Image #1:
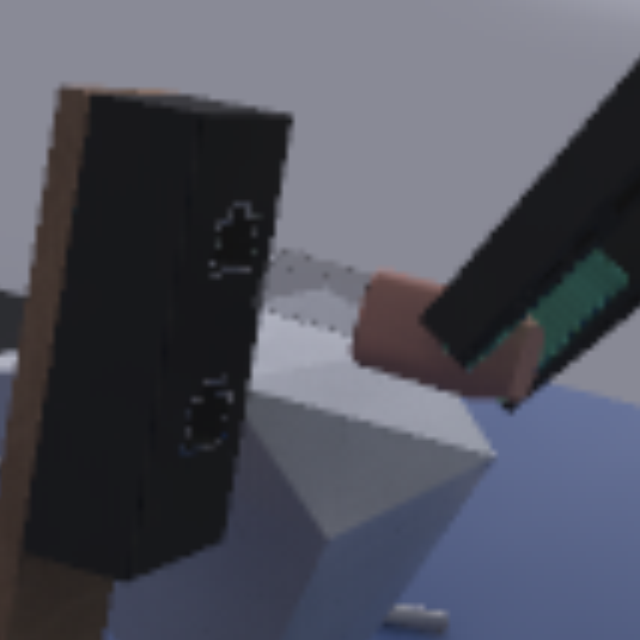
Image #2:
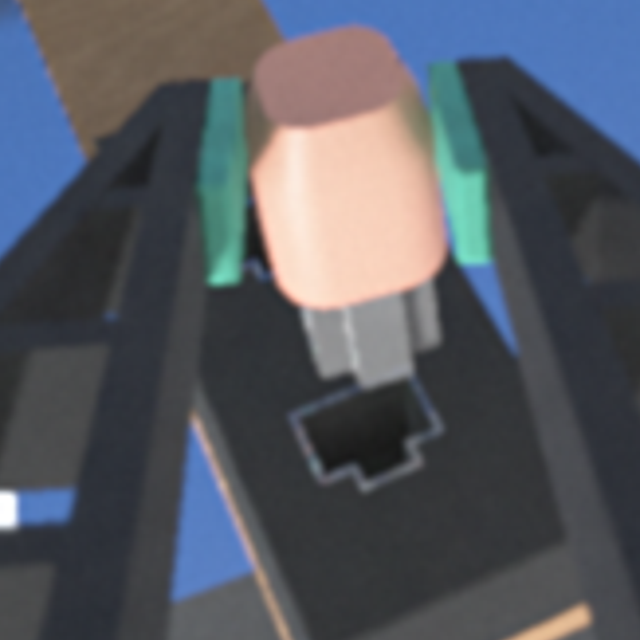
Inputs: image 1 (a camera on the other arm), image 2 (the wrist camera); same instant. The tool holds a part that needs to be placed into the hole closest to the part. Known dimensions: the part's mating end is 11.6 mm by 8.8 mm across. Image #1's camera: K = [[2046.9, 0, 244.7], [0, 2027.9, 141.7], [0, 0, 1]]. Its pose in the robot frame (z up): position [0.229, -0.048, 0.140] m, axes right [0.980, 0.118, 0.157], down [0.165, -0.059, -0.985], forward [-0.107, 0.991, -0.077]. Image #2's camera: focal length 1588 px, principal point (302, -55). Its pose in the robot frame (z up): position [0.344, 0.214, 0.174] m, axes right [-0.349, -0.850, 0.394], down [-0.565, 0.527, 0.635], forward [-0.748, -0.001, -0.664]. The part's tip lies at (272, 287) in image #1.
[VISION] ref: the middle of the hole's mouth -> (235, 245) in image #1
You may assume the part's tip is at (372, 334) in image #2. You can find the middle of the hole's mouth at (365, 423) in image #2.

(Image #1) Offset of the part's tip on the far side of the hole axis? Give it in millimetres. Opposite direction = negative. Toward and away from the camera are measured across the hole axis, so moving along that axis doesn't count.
-2
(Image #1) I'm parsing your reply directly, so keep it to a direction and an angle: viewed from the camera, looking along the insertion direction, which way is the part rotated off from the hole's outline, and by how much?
clockwise 10°
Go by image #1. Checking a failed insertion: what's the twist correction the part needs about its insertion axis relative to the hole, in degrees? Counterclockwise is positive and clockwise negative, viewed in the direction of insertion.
10°
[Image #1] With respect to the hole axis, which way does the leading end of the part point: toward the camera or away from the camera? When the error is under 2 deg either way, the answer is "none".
toward
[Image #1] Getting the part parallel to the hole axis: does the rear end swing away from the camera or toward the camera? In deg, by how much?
toward, 3 deg
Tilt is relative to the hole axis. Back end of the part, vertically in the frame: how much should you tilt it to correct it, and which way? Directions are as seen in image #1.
4°, up
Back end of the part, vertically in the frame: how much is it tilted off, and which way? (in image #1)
4°, down
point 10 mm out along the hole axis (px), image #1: (300, 259)
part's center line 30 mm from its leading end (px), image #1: (479, 348)
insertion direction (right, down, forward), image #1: [-0.90, -0.18, 0.41]
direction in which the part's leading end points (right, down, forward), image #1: [-0.90, -0.24, 0.37]
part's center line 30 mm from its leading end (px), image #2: (337, 131)
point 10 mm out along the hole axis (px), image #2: (361, 370)
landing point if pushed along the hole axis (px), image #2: (375, 376)
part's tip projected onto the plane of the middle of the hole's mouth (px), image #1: (221, 275)
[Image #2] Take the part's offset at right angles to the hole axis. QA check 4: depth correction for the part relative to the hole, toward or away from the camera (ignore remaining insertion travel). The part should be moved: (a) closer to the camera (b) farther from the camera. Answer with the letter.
a
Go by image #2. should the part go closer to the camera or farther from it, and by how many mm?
closer to the camera, 5 mm
